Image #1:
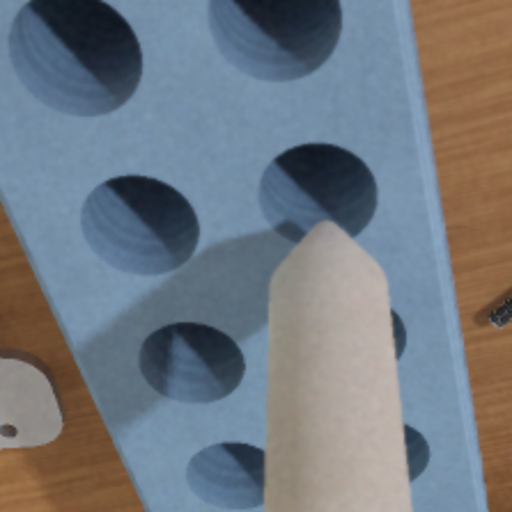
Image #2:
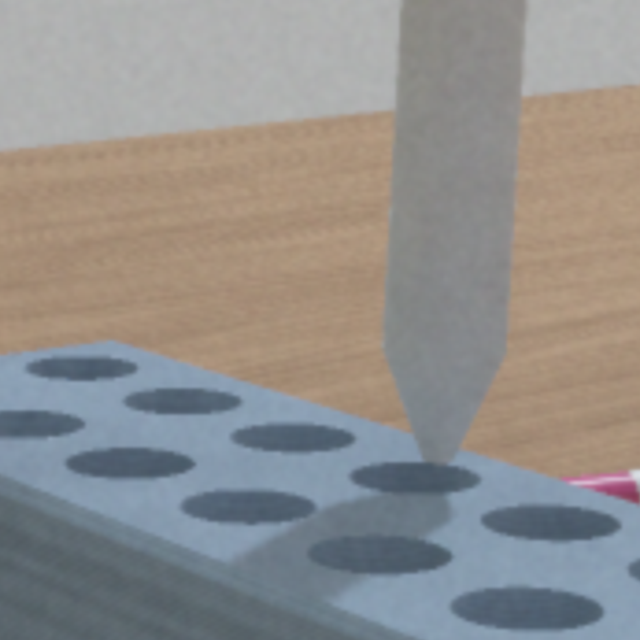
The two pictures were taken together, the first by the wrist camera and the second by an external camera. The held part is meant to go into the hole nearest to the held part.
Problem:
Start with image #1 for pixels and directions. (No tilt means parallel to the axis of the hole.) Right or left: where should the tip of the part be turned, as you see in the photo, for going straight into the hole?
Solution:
right
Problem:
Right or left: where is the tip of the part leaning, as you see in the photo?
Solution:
left
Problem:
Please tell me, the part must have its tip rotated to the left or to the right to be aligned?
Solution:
To the right.
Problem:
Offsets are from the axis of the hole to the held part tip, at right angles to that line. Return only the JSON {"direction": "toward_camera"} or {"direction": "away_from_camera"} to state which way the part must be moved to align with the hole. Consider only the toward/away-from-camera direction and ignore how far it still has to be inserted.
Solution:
{"direction": "toward_camera"}
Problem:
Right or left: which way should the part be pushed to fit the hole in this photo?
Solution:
It should be pushed to the left.
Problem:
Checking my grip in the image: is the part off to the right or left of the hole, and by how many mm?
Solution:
Right, 1.1 mm
